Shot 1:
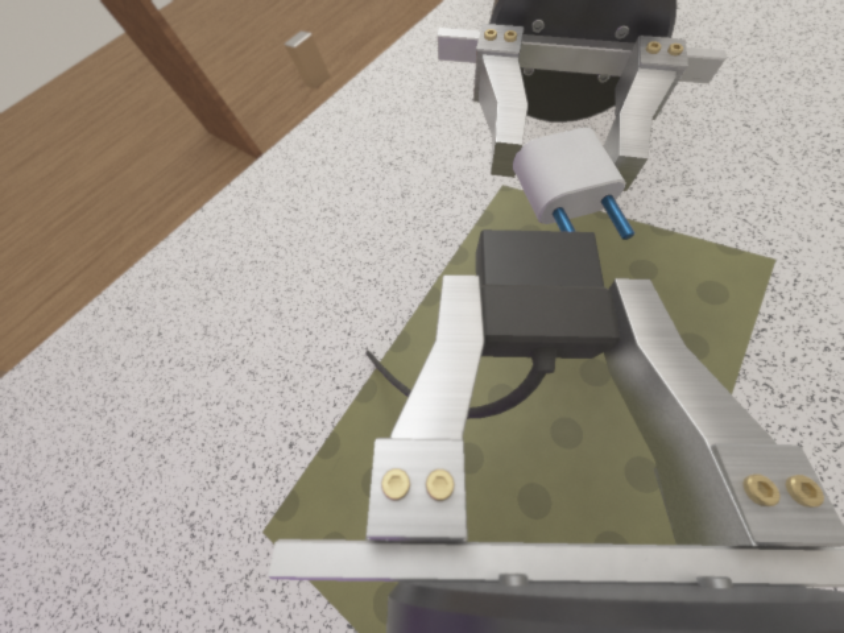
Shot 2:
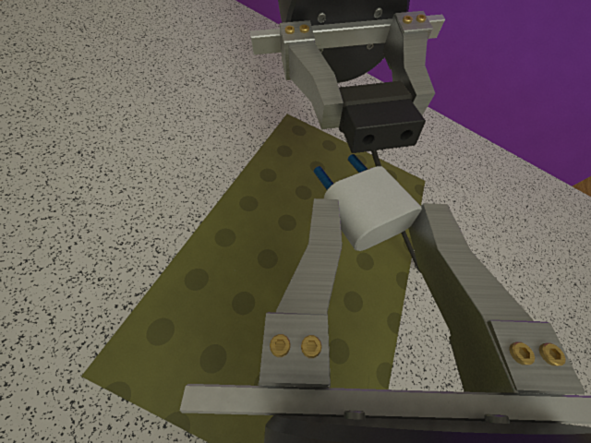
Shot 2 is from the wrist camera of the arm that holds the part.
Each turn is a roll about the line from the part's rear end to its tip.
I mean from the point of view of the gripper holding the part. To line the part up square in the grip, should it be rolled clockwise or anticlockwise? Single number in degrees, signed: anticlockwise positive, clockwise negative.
-3
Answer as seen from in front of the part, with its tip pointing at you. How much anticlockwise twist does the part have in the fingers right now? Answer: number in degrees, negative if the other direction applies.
-3
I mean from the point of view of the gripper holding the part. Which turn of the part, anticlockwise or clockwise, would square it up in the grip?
clockwise
